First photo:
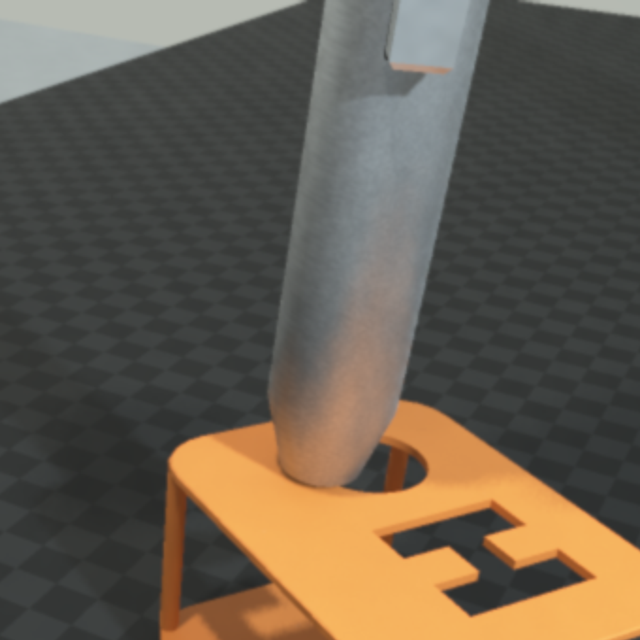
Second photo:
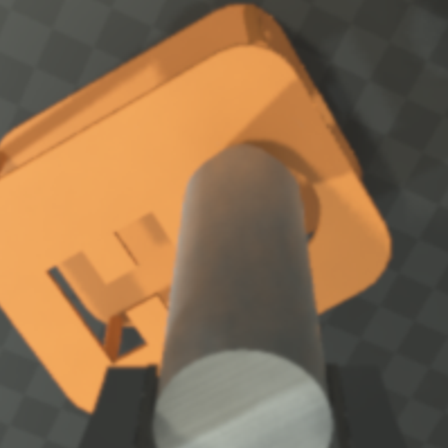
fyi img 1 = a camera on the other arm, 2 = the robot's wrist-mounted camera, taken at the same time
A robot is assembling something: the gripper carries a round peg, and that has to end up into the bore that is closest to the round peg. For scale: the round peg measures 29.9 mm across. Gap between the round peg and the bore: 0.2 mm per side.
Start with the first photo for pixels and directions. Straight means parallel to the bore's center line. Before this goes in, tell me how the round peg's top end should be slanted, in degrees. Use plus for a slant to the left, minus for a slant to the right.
+2°
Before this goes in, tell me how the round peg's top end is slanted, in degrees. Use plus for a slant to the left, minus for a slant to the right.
-2°
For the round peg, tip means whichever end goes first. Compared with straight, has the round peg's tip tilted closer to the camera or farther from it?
Farther from the camera.
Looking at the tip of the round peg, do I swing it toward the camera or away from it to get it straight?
Toward
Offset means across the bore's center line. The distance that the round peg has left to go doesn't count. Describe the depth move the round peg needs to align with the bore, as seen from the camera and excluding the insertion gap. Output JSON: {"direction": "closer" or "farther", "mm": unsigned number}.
{"direction": "farther", "mm": 8.3}
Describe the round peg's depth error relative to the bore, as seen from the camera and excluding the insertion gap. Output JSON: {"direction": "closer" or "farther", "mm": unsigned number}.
{"direction": "closer", "mm": 8.3}
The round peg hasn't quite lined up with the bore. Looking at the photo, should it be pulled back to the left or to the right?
It should be pulled back to the right.
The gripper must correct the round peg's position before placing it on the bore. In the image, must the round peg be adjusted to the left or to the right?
To the right
